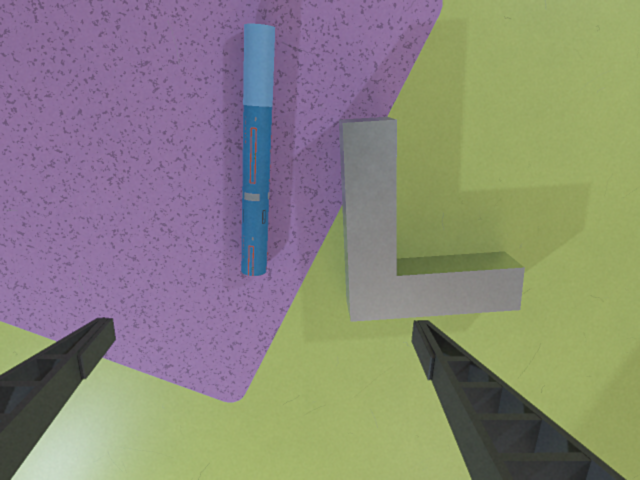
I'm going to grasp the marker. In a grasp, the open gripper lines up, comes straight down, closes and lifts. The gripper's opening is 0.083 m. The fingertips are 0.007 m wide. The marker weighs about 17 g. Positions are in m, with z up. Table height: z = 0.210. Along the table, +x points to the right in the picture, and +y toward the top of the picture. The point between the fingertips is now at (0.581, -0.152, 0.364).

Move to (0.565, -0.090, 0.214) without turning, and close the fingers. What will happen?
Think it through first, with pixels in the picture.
Open fingertips: (179, 91) and (328, 95)
Their height above the table: 0.004 m
Way in: clear.
The fingers overlap it by 0.012 m from their tips.
Width at the pads: 0.015 m
Once gripped, the pads press on it head-on.
Weight: about 17 g
Center of mass: (256, 159), 0.036 m horizontally from the middle of where it's gripped
The pads can hold that.
Answer: It's held firmly, and lifts cleanly.
